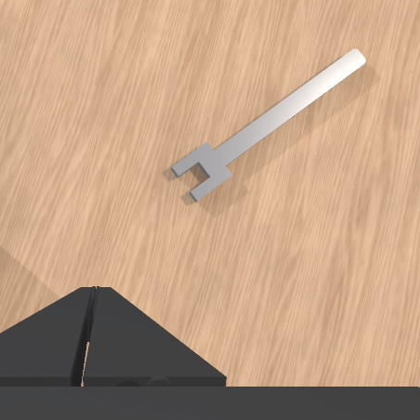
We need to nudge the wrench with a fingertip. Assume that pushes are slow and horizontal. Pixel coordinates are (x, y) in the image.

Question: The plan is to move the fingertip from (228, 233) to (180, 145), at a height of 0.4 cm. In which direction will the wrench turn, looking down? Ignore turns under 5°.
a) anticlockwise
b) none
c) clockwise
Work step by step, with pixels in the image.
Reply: In the image, it goes mostly up.
The center of mass is at (265, 125).
The push's line passes left of the center of mass.
Pushing up, left of the center of mass, turns it clockwise.
Answer: c
